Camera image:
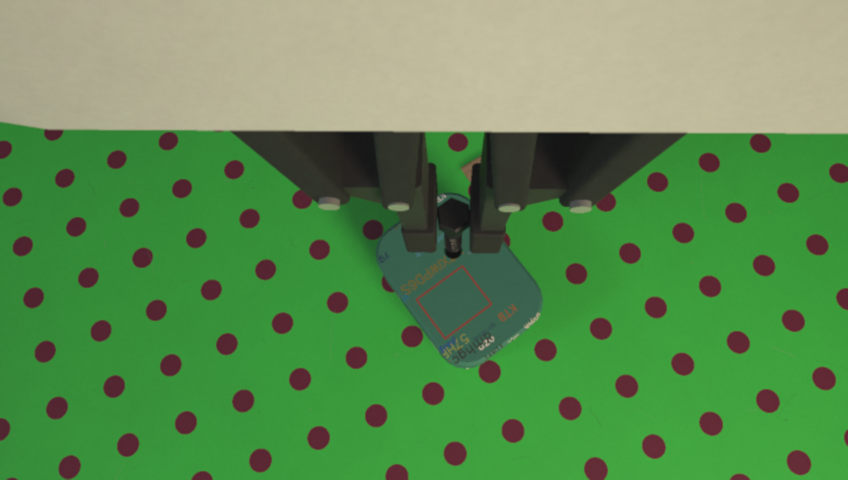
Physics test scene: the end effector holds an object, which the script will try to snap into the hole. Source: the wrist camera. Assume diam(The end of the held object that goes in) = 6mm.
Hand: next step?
It's lined up and straight, so slide it straight in.
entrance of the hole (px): (453, 250)
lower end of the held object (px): (452, 243)
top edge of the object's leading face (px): (452, 235)
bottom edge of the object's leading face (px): (453, 252)
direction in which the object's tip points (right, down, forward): [0.04, 0.25, 0.97]
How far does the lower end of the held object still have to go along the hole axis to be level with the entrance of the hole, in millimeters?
Hard to tell when looking along the axis: probably 0 to 20 mm. A look from the side would settle it.
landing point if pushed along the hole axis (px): (452, 250)
